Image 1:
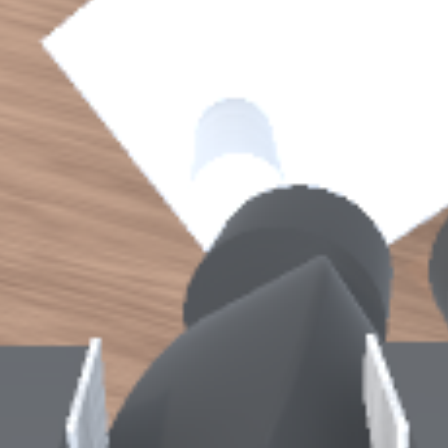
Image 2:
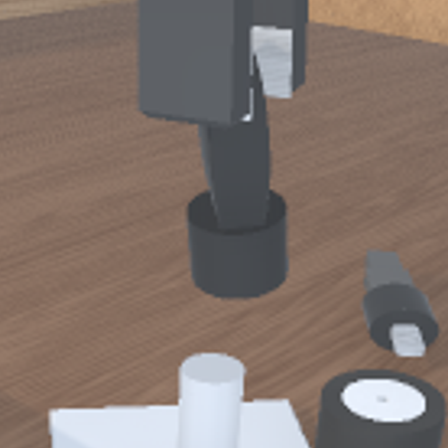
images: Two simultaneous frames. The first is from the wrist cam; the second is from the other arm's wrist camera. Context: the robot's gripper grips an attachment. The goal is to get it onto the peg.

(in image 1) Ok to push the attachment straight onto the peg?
Not yet. Tilt the attachment's tail end 12° right, pivoting on its leading end. Shift the attachment 8.4 mm left and 3.9 mm closer to the camera. Then push it straight on.
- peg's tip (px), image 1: (237, 203)
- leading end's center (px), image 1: (300, 270)
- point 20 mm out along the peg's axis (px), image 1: (240, 240)
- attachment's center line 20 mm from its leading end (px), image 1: (281, 323)
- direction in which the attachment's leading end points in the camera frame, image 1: [0.32, -0.32, 0.89]
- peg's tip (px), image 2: (212, 368)
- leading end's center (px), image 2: (239, 272)
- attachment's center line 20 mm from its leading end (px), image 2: (236, 208)
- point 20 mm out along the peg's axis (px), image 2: (216, 302)
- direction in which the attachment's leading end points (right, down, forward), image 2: [0.15, 0.85, 0.51]
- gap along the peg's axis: 26.1 mm
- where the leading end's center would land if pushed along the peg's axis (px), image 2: (234, 357)
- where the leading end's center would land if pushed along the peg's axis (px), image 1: (288, 216)
